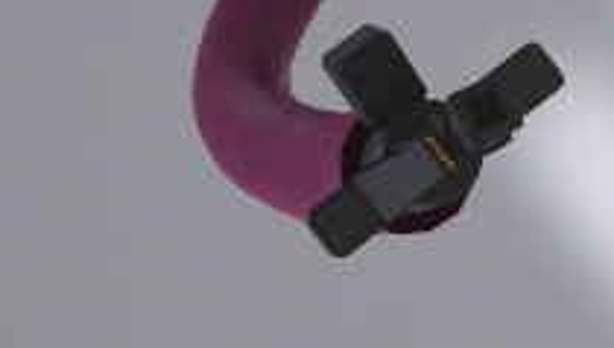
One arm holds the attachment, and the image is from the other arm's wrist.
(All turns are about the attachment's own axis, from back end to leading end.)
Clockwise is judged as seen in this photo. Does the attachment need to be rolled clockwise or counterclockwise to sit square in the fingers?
Counterclockwise
